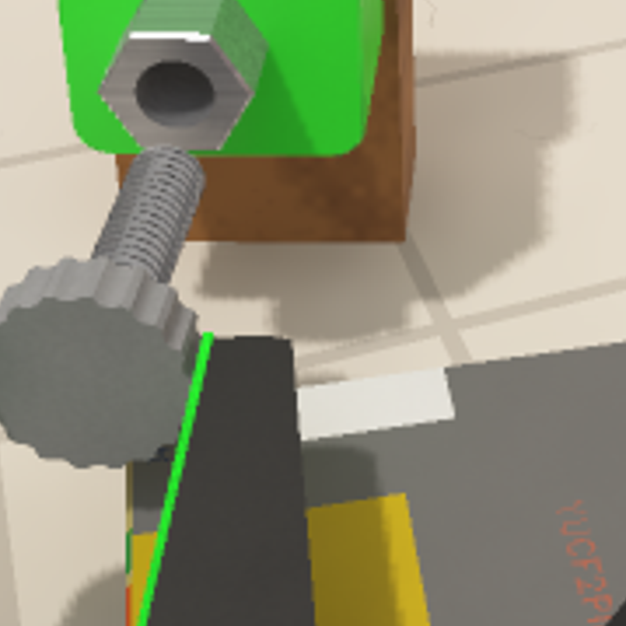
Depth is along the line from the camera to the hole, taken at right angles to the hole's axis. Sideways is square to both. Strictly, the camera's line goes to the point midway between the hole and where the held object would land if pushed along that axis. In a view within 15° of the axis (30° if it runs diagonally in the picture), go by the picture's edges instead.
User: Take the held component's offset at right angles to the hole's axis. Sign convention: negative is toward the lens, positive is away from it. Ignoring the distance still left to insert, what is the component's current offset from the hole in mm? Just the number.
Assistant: 5
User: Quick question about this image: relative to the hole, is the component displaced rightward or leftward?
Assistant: It's displaced rightward.
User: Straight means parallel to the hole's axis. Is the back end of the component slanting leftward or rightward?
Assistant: It slants leftward.
